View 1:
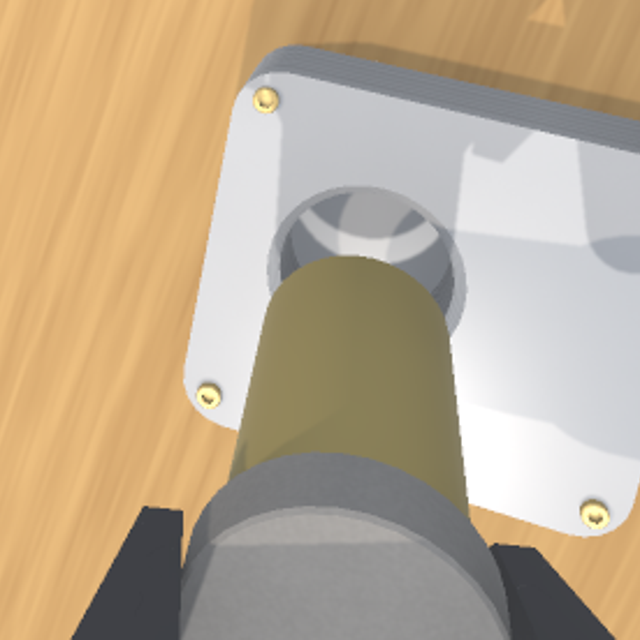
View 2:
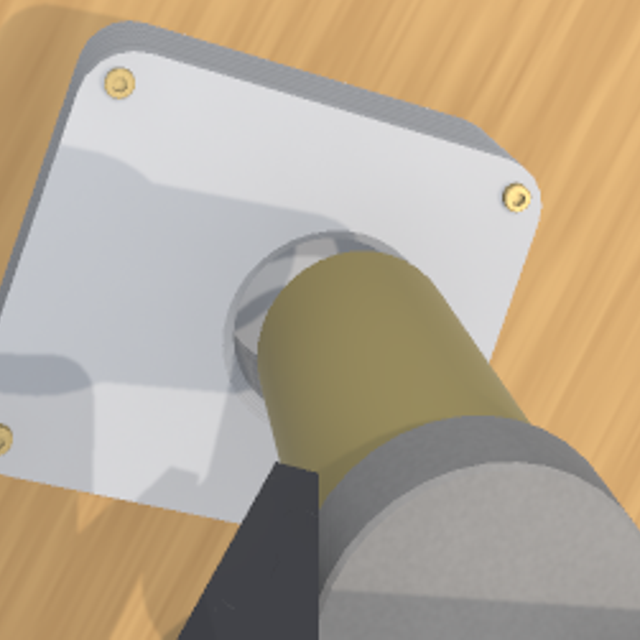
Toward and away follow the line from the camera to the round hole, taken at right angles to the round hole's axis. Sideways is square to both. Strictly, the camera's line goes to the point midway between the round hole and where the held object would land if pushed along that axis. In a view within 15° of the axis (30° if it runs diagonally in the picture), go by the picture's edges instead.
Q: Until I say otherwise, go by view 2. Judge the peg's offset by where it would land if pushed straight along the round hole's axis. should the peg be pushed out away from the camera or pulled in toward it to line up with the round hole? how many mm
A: pushed out away from the camera, 3.3 mm

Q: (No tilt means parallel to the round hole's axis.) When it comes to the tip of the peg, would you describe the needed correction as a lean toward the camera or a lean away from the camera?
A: Toward

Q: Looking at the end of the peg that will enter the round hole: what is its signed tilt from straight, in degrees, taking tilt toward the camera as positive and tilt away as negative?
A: -3°

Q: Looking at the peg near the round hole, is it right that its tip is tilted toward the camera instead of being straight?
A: No

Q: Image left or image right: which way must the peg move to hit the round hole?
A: Image left

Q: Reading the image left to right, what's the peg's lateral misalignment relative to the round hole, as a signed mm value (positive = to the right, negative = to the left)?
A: +2.9 mm

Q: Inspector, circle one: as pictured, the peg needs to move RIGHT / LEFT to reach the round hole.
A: Left
